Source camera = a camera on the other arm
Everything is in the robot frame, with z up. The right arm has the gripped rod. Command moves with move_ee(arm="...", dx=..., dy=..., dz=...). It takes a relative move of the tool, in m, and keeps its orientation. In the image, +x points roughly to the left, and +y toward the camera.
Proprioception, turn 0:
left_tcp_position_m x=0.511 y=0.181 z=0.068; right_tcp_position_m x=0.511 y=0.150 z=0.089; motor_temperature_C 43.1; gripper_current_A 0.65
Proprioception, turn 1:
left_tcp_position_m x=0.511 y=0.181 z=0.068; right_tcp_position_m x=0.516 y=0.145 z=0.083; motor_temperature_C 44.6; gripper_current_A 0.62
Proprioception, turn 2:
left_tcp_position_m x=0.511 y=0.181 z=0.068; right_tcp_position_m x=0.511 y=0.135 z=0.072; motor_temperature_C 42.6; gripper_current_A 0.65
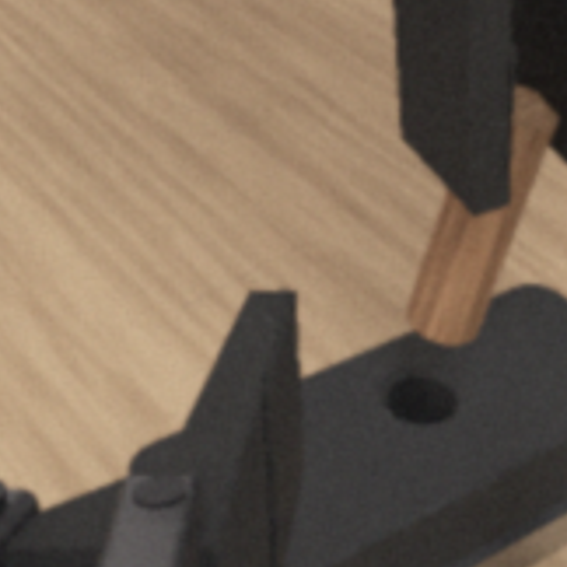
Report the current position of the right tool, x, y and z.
x=0.511 y=0.135 z=0.072
